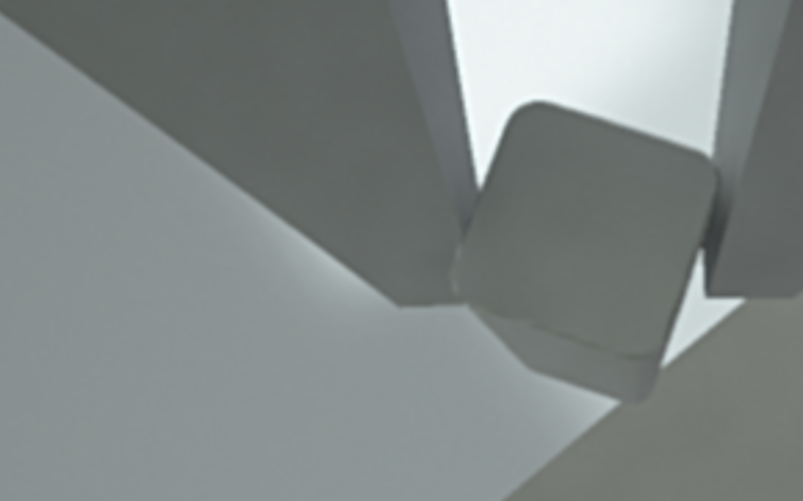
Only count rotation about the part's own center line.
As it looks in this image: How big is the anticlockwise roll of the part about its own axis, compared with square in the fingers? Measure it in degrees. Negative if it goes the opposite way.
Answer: -20.5

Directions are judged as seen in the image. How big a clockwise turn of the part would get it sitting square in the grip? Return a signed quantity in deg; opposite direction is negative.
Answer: -20.5

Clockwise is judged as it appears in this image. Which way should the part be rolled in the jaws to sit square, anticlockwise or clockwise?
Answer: anticlockwise

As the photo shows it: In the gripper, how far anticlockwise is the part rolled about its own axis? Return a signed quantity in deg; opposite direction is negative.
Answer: -20.5
